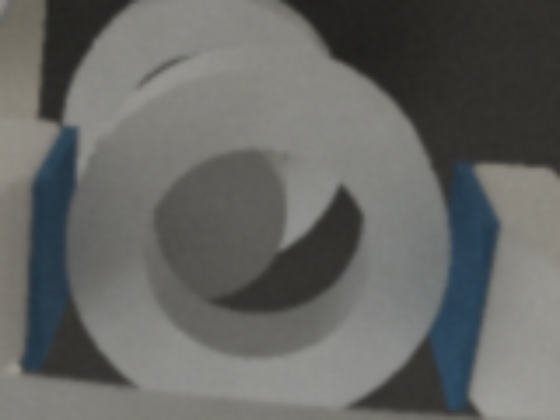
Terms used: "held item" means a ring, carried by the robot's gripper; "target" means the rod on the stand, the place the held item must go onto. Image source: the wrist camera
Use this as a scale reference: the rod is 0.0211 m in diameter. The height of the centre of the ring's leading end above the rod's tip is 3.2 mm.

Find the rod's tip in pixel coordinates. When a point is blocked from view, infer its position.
(192, 213)

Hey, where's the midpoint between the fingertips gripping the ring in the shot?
(258, 232)

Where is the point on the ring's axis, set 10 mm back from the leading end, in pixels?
(257, 253)

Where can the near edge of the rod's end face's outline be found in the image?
(200, 123)

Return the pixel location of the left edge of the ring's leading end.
(81, 200)

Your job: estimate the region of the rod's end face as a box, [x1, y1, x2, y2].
[97, 122, 287, 300]

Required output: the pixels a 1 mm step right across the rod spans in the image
9.0

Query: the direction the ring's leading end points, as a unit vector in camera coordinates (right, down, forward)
[0.08, -0.21, 0.97]

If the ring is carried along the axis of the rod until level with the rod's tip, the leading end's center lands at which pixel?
(258, 208)

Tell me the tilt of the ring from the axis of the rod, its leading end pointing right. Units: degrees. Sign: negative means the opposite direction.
0

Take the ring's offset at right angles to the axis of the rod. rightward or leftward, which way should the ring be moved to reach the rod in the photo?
leftward

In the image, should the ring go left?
Yes

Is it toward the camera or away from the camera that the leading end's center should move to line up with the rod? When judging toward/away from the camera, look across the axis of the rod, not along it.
away
